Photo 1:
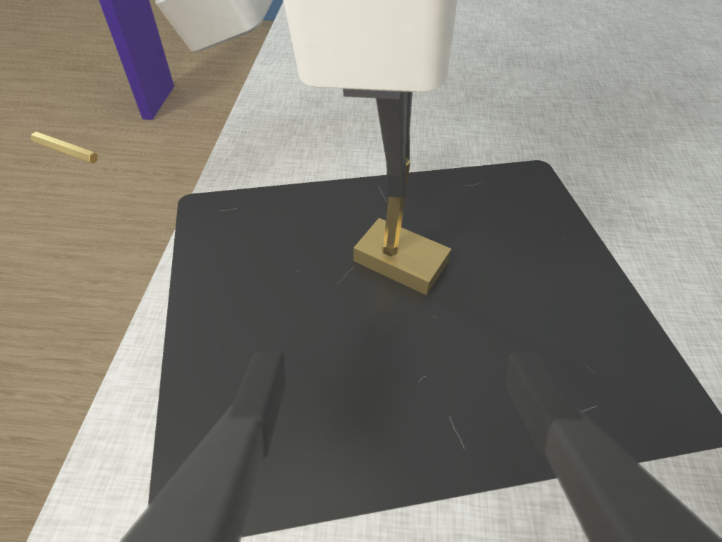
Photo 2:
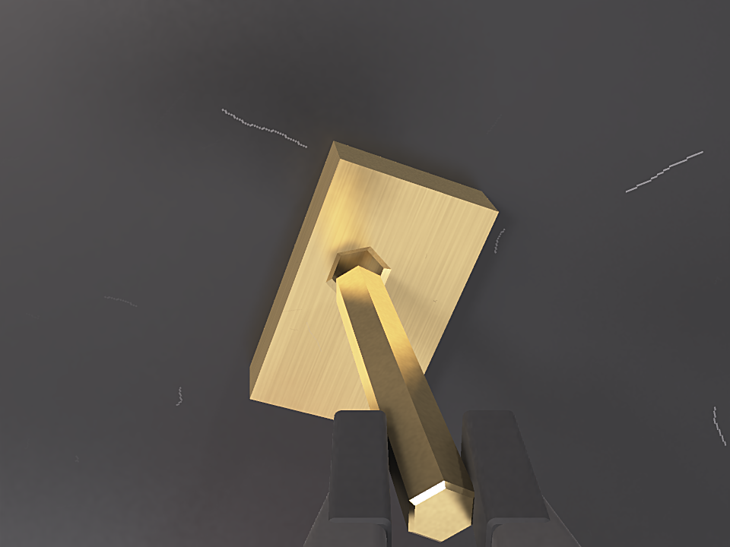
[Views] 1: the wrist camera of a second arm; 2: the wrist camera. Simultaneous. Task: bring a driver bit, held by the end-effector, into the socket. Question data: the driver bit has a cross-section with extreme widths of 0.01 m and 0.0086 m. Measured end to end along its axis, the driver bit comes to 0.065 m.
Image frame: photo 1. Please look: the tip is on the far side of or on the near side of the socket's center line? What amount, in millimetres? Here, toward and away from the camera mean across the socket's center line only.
Near side, 0.9 mm
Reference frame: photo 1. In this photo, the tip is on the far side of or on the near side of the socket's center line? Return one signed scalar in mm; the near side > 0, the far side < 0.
0.9
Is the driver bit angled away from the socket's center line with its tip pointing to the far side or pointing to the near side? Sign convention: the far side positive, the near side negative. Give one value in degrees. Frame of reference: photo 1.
-2
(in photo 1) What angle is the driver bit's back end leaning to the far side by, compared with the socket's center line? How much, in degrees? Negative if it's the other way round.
2
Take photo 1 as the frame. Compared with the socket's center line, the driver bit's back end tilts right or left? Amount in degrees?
Right, 1 deg
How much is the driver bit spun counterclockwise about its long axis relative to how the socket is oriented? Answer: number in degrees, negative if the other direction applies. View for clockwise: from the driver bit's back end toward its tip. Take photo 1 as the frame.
21
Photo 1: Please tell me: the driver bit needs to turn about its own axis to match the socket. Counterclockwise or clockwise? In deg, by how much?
Clockwise, 21 deg
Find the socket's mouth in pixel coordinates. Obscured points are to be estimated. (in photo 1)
(390, 249)
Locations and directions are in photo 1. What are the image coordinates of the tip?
(390, 243)
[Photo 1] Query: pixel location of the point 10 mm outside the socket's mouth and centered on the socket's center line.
(391, 238)
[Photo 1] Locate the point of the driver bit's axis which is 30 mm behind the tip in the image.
(395, 208)
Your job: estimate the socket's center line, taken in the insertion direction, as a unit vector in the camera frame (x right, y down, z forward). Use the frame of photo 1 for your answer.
[-0.02, 0.65, 0.76]
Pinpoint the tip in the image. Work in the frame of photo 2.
(357, 287)
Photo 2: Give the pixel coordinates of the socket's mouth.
(358, 275)
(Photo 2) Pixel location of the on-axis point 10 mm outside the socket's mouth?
(364, 297)
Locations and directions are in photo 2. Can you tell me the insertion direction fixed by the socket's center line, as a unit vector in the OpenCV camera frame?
[-0.13, -0.41, 0.90]
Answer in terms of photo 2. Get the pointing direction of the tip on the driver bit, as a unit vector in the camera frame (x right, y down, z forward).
[-0.17, -0.42, 0.89]
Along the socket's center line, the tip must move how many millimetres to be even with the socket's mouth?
6.1 mm
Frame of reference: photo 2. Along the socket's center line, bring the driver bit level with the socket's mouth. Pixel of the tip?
(354, 274)
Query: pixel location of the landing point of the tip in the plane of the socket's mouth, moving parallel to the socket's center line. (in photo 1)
(390, 250)
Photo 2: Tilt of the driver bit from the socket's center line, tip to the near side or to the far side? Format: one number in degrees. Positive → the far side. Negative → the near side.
-2
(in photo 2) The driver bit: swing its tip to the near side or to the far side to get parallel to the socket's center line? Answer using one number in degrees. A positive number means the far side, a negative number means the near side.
2
